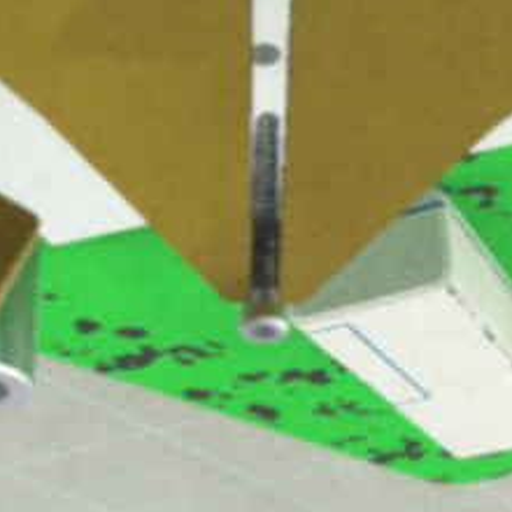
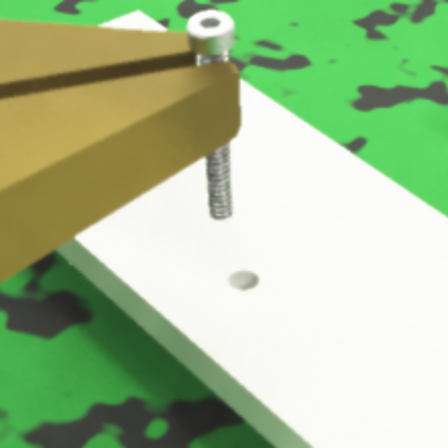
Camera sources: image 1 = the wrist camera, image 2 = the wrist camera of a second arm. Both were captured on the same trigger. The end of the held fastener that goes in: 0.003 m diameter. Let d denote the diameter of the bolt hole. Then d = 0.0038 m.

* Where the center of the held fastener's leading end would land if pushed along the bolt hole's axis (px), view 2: (222, 283)

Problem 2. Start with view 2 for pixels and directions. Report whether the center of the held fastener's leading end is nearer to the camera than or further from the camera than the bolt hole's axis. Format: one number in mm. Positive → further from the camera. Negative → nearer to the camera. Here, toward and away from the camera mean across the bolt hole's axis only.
-0.5
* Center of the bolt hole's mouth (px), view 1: (263, 55)
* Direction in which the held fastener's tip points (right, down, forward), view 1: [0.02, -0.92, 0.39]
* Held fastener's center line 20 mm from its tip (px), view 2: (212, 60)

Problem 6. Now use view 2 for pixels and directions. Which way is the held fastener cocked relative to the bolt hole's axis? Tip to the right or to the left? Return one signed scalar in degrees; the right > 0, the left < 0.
2
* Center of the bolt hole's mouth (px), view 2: (243, 280)

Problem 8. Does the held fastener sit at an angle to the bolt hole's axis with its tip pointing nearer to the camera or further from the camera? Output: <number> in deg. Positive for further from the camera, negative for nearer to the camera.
3

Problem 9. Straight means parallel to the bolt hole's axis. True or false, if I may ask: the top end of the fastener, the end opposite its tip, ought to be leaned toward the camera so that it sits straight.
False
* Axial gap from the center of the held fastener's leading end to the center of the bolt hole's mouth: 10.0 mm
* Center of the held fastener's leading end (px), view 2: (221, 213)
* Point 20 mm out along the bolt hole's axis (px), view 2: (243, 134)
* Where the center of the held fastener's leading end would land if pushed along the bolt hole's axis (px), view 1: (266, 39)

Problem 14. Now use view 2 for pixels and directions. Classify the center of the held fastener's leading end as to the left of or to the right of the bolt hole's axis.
Left
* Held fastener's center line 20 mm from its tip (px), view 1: (264, 292)
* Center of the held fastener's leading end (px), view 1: (268, 120)
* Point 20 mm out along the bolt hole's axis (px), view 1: (268, 219)
